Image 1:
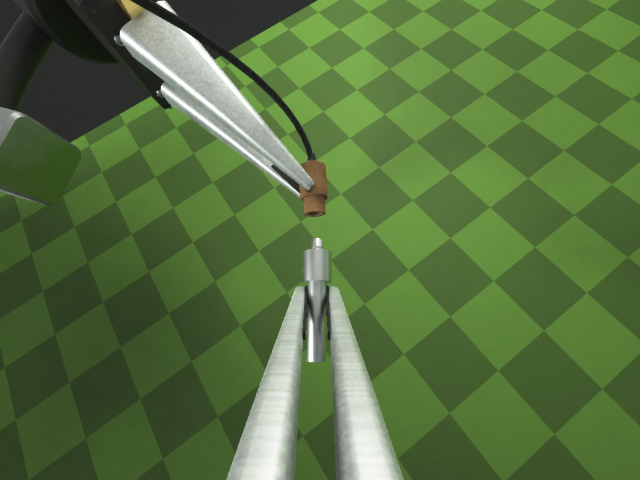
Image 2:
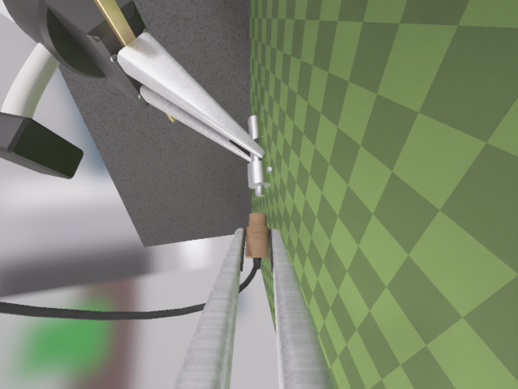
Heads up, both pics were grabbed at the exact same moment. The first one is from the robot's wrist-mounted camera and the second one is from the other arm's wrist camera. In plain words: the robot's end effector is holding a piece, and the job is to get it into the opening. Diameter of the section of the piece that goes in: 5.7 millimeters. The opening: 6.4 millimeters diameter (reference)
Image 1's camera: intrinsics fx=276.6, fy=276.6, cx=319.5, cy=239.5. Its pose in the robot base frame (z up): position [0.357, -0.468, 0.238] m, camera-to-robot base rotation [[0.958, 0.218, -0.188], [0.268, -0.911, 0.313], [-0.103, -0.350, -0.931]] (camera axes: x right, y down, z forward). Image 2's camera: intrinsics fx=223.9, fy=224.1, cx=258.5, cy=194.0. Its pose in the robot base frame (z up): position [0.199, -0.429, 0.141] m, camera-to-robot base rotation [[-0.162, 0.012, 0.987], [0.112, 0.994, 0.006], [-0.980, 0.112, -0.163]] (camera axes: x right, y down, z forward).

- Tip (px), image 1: (317, 239)
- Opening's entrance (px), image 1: (315, 213)
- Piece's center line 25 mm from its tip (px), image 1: (316, 293)
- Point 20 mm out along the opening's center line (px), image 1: (317, 256)
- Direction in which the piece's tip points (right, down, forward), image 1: [0.01, -0.96, 0.28]
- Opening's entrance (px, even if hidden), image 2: (258, 215)
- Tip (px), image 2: (260, 195)
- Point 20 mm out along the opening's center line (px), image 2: (258, 183)
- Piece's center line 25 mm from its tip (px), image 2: (257, 157)
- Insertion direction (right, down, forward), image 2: [-0.02, 0.95, -0.33]
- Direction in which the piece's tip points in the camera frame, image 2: [0.08, 0.96, -0.26]
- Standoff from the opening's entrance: 11.9 mm
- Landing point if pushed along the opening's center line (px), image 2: (260, 215)
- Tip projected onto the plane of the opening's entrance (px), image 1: (315, 214)

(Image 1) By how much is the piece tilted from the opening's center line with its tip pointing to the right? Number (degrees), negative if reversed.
+4

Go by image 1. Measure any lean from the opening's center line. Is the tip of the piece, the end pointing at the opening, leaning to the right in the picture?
Yes

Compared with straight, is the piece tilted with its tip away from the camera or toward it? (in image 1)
It's tilted with its tip away from the camera.

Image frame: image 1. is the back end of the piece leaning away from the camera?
no

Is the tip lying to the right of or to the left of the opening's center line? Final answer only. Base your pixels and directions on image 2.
Right

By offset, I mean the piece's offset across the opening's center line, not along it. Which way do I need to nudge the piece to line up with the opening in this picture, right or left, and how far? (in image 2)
Left, 1.2 mm
